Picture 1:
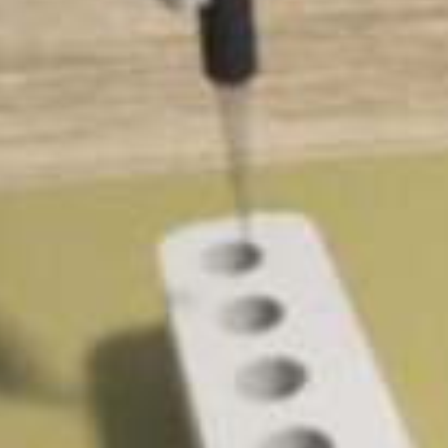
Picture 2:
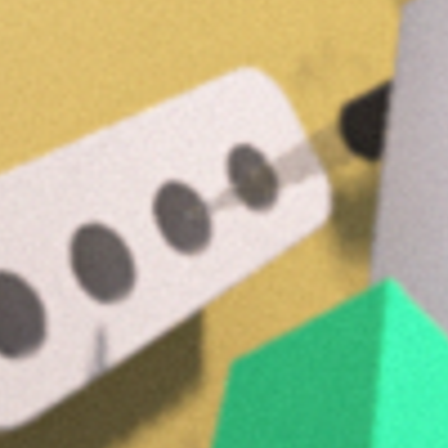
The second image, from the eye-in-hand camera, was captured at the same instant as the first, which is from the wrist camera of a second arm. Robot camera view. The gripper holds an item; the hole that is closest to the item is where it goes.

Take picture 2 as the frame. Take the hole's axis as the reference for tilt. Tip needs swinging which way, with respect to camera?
Away from the camera.
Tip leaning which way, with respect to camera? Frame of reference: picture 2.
Toward the camera.
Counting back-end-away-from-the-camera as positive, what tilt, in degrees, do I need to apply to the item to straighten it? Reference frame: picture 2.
-4 degrees
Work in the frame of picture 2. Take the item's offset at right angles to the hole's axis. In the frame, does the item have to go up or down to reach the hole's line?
It has to go down in the frame.
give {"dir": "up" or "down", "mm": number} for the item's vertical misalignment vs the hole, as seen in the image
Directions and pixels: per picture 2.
{"dir": "up", "mm": 1}
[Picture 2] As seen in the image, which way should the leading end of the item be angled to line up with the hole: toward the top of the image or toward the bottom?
top
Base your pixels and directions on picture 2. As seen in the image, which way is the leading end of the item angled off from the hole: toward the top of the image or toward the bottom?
bottom
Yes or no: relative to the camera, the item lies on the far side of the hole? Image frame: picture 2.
Yes
